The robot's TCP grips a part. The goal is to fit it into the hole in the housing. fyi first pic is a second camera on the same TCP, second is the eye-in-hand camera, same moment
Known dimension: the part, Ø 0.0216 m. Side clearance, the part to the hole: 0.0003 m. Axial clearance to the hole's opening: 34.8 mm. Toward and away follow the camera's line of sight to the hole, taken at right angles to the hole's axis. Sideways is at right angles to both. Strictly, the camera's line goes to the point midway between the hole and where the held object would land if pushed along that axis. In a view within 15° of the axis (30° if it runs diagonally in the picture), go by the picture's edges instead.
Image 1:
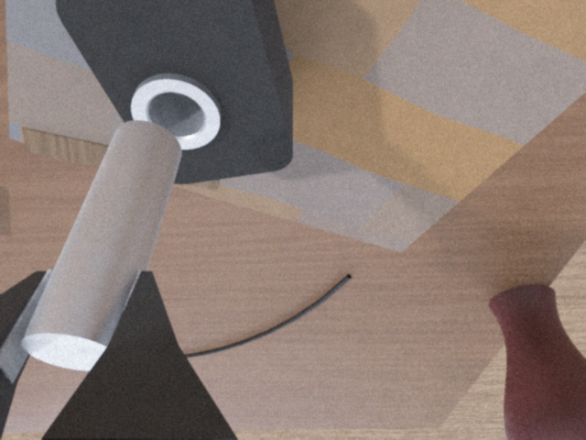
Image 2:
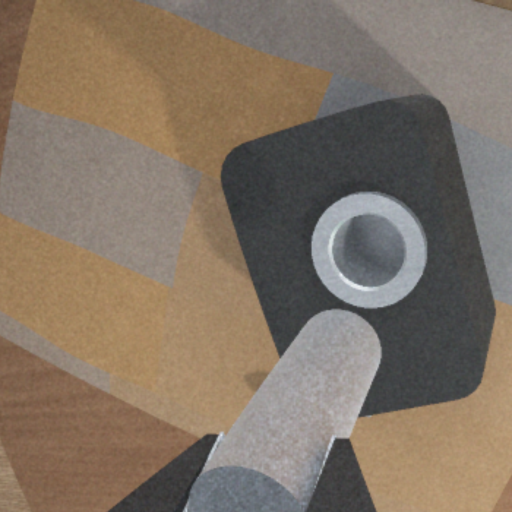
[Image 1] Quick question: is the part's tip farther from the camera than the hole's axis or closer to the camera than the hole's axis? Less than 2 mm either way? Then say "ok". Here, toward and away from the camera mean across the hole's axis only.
closer

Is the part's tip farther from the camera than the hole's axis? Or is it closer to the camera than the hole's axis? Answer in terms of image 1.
closer

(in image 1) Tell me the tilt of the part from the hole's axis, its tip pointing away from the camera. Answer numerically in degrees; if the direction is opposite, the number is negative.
-1

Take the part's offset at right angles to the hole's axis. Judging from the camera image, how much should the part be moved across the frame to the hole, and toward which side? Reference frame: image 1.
6 mm toward the right

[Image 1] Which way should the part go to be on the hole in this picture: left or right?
right

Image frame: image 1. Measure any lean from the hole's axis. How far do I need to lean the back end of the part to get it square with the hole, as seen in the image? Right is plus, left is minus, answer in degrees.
3°

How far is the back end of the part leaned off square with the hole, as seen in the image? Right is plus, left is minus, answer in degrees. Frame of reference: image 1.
-3°
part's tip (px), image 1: [148, 146]
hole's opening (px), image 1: [176, 116]
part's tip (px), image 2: [339, 349]
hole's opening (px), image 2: [367, 252]
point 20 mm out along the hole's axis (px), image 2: [348, 272]
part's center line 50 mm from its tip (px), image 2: [280, 456]
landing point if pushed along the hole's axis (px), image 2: [372, 302]
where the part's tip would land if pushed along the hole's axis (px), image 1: [167, 83]

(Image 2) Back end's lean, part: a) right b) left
a

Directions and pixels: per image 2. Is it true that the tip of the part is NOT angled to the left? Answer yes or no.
no
